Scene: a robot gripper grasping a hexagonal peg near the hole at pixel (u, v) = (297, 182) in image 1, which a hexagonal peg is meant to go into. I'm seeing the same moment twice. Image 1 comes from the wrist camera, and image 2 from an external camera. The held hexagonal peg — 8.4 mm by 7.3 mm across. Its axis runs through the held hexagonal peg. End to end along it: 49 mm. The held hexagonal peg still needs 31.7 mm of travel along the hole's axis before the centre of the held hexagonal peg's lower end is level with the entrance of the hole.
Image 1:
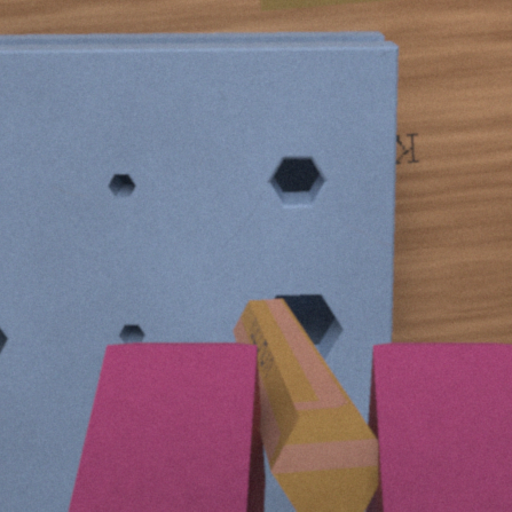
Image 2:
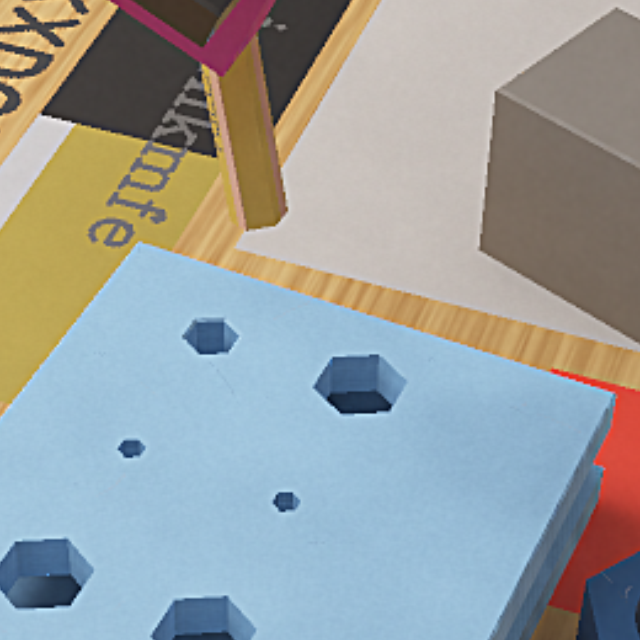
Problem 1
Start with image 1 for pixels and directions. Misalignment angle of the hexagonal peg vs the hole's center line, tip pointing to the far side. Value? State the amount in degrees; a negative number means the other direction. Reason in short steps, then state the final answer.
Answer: If it were straight, the hexagonal peg would be seen about 24° from end-on
It's seen about 12° from end-on
Its back end leans 24 - 12 = 12° to the near side, so its tip points to the far side
Answer: 12
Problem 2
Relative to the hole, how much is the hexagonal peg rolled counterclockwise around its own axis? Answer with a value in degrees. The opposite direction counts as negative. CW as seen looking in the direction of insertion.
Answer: 0
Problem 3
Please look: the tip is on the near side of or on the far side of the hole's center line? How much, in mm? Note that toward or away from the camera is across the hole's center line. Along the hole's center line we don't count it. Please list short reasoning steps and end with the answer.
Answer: Image 1: tip at (266, 328), hole at (297, 182)
Image 2: tip at (259, 216), hole at (212, 335)
Let g be the gap along the axis, d the offset away from image 1's camera, and s the offset to the right in image 1
s ≈ -5.6 mm
In image 1 it looks 17.5 mm out along the axis: 0.26 g + 0.96 d + 0.08 s = 17.5
In image 2 it looks 17.0 mm out along the axis: 0.73 g - 0.27 d + 0.62 s = 17.0
Solving: g = 31.8 mm, d = 10.1 mm
Answer: 10.1 mm to the far side
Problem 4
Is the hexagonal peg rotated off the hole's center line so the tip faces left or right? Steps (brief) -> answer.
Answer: Tip at (266, 328)
30 mm back along its center line: (296, 392)
If it were straight, that would be at (267, 464)
The difference has a component of 33.7 px right
At about 10.94 px/mm, that's 33.7 / 10.94 = 3.1 mm
Its back end leans asin(3.1 / 30) = 6° that way, so its tip points left
Answer: left
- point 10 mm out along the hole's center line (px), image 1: (300, 200)
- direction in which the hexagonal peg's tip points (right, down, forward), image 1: [-0.14, -0.05, 0.99]
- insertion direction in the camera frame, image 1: [-0.06, -0.28, 0.96]
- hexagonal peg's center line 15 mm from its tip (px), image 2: (242, 123)
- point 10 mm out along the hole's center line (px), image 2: (211, 287)
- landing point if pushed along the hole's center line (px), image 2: (257, 375)
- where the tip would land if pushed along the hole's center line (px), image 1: (266, 245)
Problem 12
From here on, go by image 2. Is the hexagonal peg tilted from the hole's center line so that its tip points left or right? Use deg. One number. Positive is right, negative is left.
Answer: 10
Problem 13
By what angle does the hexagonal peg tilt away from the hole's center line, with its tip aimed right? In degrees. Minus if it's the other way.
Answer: 10
